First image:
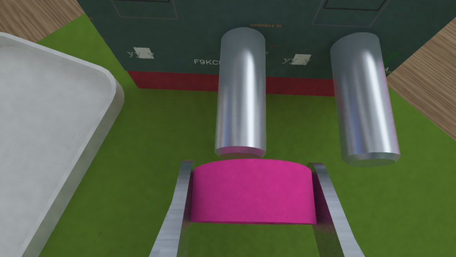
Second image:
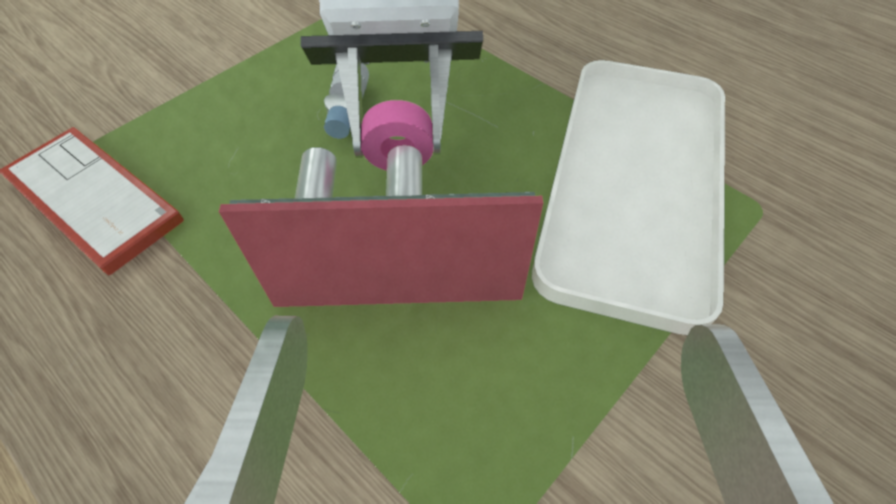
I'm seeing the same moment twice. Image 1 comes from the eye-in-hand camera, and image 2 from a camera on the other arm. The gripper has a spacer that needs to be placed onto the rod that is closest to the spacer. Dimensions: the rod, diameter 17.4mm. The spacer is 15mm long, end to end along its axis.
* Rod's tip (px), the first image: (240, 157)
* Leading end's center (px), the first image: (251, 173)
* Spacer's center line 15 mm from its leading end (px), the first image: (252, 222)
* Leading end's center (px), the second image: (397, 148)
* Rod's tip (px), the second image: (404, 155)
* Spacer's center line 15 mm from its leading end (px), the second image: (397, 127)
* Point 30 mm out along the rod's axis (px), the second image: (405, 116)
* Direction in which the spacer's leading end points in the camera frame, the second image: [0.05, 0.85, -0.53]
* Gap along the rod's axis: 5.0 mm
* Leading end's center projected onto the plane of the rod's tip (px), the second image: (397, 155)
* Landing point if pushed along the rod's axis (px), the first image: (251, 158)
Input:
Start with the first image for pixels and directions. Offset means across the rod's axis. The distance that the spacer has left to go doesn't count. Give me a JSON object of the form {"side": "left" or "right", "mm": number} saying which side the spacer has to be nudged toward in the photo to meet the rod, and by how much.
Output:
{"side": "left", "mm": 3.8}
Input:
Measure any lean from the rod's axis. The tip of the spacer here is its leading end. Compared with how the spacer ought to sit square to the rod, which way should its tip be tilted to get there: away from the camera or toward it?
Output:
Toward it
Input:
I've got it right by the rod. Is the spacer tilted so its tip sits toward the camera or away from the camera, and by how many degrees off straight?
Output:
Tip away from the camera, 2°
